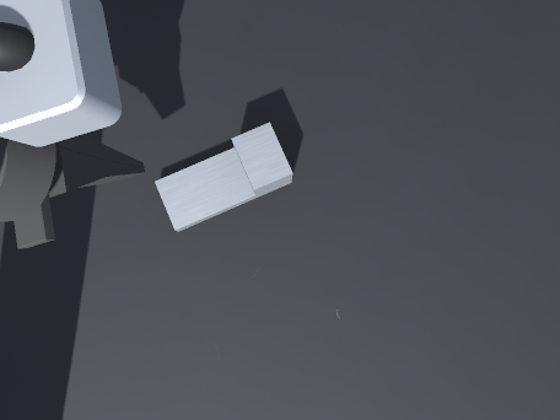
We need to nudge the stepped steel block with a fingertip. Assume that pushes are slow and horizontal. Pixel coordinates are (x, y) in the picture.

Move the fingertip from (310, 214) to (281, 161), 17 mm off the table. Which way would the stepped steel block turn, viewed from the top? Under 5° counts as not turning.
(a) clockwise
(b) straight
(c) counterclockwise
c
